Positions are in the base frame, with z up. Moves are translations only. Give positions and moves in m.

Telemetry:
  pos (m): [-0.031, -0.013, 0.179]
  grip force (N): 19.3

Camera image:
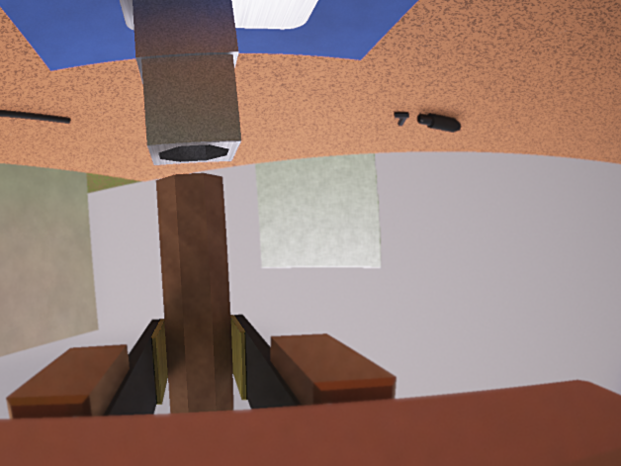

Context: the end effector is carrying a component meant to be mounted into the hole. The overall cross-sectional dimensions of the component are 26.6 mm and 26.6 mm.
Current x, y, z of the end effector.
[-0.031, -0.013, 0.179]
